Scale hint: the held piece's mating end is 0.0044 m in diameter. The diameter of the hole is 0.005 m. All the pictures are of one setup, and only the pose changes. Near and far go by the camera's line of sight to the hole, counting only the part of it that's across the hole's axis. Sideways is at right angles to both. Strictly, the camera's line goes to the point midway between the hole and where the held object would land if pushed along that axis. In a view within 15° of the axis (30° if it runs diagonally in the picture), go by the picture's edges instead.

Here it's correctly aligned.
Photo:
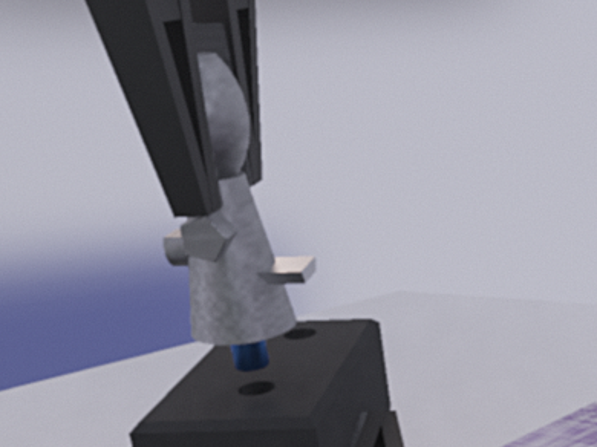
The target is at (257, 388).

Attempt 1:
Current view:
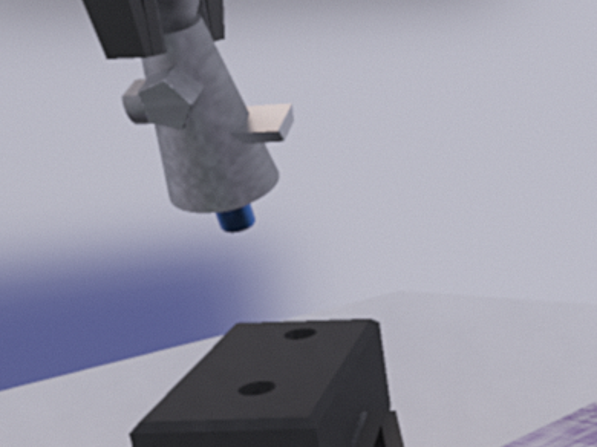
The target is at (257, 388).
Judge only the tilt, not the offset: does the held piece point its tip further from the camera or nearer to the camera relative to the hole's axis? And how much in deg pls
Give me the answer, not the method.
15.6° further

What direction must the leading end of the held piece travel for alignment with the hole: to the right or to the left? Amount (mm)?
2 mm left

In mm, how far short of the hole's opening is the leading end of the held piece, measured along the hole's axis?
22 mm

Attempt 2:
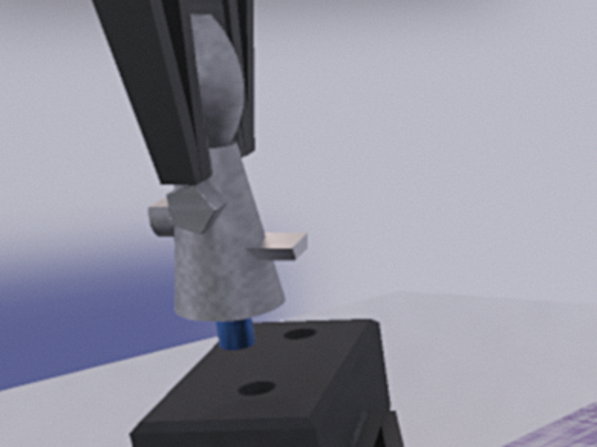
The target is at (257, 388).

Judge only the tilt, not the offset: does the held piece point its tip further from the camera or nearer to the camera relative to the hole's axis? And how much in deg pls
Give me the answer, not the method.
1.0° further

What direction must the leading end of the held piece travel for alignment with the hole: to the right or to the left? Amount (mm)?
1 mm right

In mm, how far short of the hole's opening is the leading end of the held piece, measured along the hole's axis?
8 mm

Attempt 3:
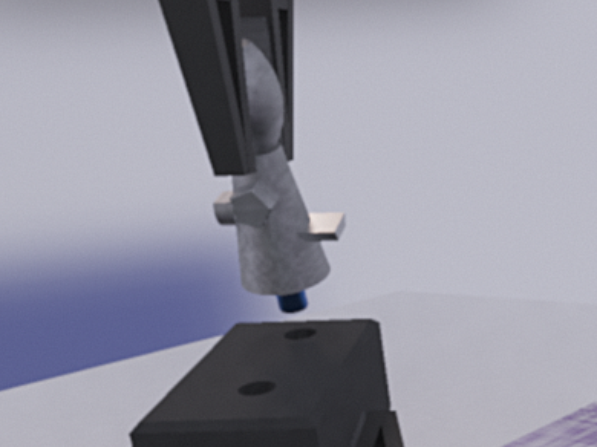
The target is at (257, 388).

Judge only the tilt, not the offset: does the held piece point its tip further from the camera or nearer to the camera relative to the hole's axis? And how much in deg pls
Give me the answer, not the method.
8.8° further

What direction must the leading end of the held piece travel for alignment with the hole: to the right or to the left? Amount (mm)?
7 mm left

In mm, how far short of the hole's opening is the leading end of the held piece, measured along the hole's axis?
4 mm
